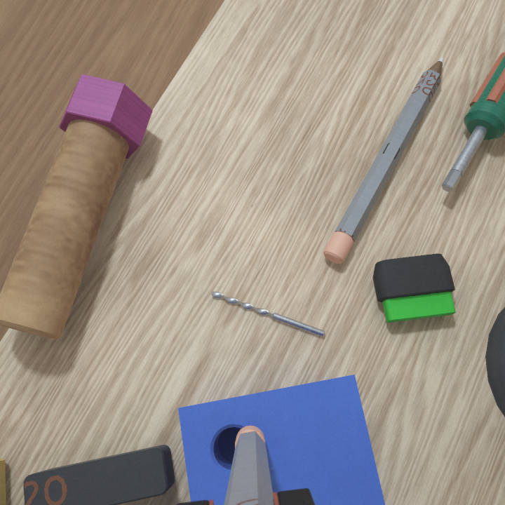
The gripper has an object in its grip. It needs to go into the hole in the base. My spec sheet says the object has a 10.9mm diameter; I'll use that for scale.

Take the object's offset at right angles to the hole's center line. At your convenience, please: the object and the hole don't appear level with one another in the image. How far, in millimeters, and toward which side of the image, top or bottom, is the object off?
Toward the top, 3.3 mm
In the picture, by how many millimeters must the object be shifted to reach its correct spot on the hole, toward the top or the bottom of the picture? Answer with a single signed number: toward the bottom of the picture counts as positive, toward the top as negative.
+3.3 mm
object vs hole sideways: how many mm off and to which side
6.4 mm, right
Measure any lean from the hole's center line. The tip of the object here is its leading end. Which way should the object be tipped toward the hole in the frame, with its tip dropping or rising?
dropping
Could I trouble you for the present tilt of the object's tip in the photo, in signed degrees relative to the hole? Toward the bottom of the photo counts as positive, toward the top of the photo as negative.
-5°
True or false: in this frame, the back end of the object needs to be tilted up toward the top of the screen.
True
